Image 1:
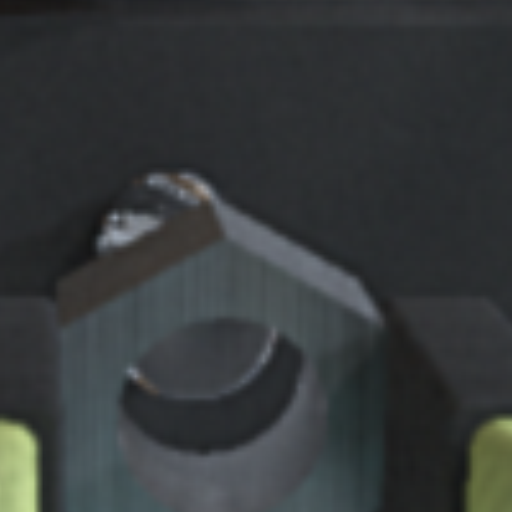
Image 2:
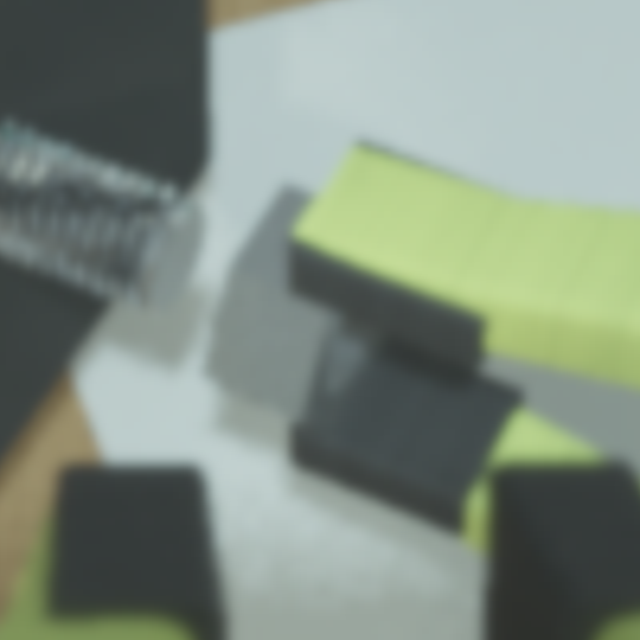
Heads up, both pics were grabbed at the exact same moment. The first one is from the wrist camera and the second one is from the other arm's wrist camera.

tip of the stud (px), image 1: (194, 322)
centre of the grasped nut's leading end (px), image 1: (205, 362)
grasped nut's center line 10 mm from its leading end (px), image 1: (218, 404)
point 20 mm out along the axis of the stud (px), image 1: (217, 399)
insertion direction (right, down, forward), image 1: [-0.05, -0.16, 0.99]
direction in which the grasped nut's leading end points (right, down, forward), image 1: [-0.05, -0.15, 0.99]
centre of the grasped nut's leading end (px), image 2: (256, 289)
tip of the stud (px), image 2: (179, 259)
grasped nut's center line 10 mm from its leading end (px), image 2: (329, 318)
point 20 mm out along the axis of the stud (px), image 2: (323, 317)
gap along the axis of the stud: 0.011 m
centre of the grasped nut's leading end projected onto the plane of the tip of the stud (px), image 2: (180, 258)
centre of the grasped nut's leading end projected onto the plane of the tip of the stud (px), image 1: (194, 324)
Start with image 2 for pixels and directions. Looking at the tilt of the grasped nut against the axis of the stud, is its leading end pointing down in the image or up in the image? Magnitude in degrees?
0 deg
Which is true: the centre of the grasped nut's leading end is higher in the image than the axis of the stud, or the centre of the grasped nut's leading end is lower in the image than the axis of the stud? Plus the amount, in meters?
0.000 m
